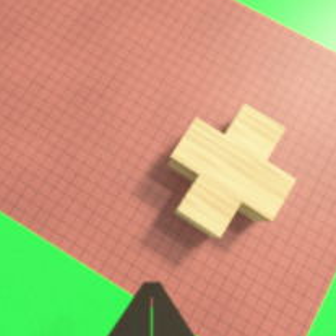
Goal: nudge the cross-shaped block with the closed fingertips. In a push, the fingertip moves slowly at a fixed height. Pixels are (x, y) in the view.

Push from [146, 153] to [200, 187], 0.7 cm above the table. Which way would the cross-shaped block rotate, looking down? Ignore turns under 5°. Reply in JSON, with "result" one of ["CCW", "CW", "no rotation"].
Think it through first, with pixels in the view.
In the view, it goes mostly right.
The center of mass is at [227, 172].
The push's line passes below the center of mass.
Pushing right, below the center of mass, turns it counterclockwise.
Answer: {"result": "CCW"}
